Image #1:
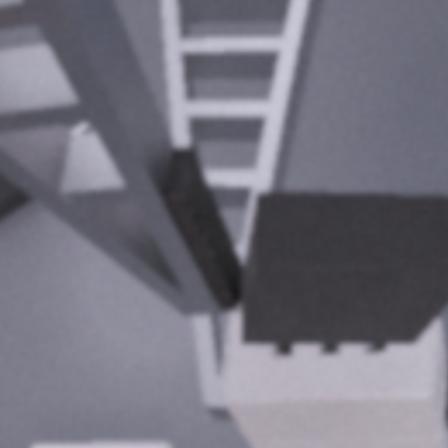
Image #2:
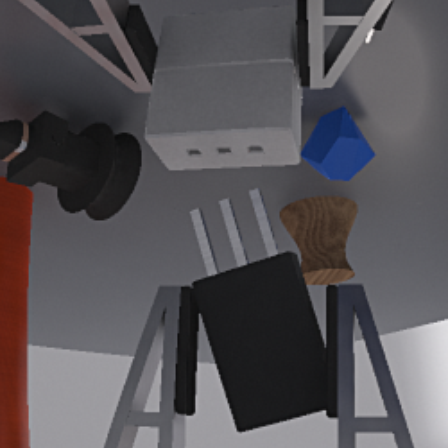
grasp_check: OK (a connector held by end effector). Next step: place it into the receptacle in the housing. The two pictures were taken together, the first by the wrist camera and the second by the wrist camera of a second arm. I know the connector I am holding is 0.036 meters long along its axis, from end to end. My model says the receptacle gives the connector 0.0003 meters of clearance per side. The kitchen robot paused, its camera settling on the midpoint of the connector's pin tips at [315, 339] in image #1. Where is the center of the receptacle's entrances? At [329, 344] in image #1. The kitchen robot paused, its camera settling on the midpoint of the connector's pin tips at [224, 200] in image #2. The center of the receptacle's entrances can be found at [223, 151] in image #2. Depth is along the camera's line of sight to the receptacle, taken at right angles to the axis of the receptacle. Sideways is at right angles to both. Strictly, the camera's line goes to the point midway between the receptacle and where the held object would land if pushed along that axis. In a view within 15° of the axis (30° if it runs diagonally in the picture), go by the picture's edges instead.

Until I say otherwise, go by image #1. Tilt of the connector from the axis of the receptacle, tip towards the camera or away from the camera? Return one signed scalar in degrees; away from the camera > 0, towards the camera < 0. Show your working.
Tip at [315, 339]
30 mm back along its center line: [356, 252]
If it were straight, that would be at [253, 171]
The difference has a component of 96.7 px towards the camera
At about 10.24 px/mm, that's 96.7 / 10.24 = 9.4 mm
Its back end leans asin(9.4 / 30) = 18° that way, so its tip points away from the camera
=> 18
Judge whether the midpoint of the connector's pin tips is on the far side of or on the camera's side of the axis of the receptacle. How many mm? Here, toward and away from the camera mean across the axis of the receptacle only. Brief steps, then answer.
Image #1: tip at [315, 339], receptacle at [329, 344]
Image #2: tip at [224, 200], receptacle at [223, 151]
Let g be the gap along the axis, d the offset away from image #1's camera, and s the offset to the right in image #1
s ≈ -1.2 mm
In image #1 it looks 0.9 mm out along the axis: 0.48 g + 0.88 d + 0.01 s = 0.9
In image #2 it looks 7.7 mm out along the axis: 0.9 g - 0.35 d - 0.26 s = 7.7
Solving: g = 7.1 mm, d = -2.8 mm
=> Camera's side, 2.8 mm
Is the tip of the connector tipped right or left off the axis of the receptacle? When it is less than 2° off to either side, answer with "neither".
Left
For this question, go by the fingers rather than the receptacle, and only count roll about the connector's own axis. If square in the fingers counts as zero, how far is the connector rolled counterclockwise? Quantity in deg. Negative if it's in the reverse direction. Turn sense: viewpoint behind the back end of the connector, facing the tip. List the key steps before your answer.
Across its tip, its midline runs from [258, 340] to [372, 339]
Square in the fingers, that would run from [258, 338] to [372, 341]
So it's rolled about 2° counterclockwise
=> 2
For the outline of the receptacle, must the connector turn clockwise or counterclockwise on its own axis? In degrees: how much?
Clockwise, 4°
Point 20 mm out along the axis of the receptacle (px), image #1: [295, 248]
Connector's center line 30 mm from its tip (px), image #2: [279, 382]
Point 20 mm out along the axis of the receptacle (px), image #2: [215, 273]
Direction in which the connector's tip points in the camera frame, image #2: [-0.30, -0.95, 0.11]
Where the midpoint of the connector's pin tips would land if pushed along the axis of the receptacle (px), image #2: [227, 159]
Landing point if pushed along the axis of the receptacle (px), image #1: [326, 369]
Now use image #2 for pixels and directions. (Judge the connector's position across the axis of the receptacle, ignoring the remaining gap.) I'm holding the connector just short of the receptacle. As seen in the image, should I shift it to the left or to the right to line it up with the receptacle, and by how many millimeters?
To the left, 0.7 mm
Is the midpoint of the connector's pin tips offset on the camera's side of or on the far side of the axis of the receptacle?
Far side
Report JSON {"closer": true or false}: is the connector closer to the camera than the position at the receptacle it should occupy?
{"closer": false}
